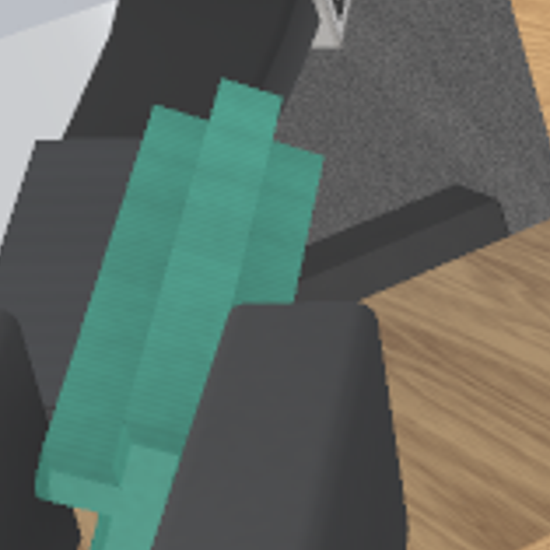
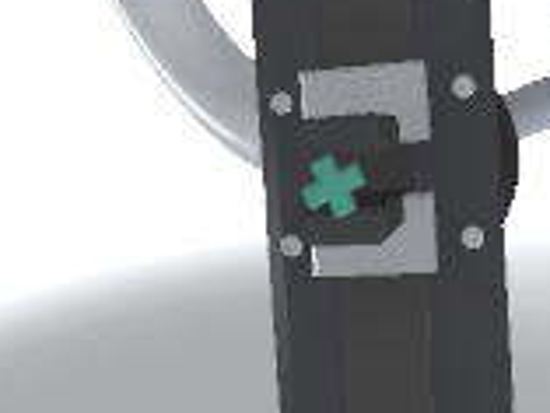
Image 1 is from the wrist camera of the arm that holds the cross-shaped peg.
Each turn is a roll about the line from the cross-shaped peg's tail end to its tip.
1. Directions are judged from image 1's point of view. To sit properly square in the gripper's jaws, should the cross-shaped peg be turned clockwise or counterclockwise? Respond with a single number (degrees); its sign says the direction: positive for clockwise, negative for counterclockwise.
-23

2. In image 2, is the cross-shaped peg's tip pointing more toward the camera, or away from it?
toward
